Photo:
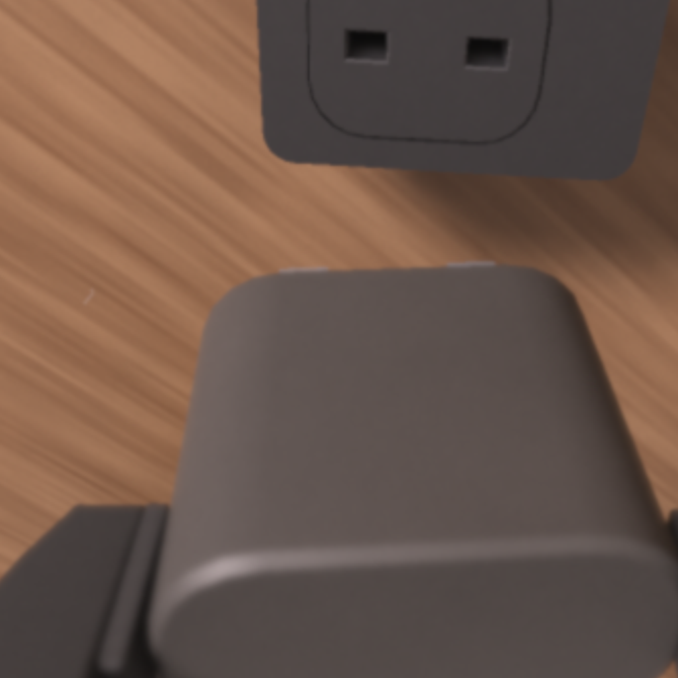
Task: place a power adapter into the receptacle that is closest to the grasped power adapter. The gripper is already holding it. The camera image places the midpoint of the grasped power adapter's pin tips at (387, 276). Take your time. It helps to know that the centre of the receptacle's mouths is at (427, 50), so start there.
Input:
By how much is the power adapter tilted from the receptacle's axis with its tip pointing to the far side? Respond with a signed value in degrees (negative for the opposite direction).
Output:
0
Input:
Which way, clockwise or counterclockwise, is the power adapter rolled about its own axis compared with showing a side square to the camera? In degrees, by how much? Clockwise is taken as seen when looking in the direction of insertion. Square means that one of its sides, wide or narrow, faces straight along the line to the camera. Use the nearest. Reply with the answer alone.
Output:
clockwise, 4°
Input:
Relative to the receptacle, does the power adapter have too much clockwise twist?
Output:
No.
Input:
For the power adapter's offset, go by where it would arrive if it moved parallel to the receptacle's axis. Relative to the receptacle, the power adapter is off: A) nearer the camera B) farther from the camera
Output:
B
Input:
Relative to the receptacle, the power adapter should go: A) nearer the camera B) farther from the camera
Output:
A
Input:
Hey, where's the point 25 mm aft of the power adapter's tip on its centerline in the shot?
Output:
(399, 390)
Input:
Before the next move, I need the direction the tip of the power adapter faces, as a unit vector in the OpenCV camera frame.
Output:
[-0.07, -0.62, 0.78]
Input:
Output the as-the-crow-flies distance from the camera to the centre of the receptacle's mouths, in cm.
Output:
18.2 cm
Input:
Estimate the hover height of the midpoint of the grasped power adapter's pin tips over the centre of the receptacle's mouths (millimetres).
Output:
65.1 mm
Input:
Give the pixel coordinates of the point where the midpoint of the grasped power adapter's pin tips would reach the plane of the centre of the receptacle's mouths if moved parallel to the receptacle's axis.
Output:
(398, 97)
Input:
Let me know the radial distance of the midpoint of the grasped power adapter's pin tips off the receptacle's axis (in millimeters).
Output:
10.2 mm
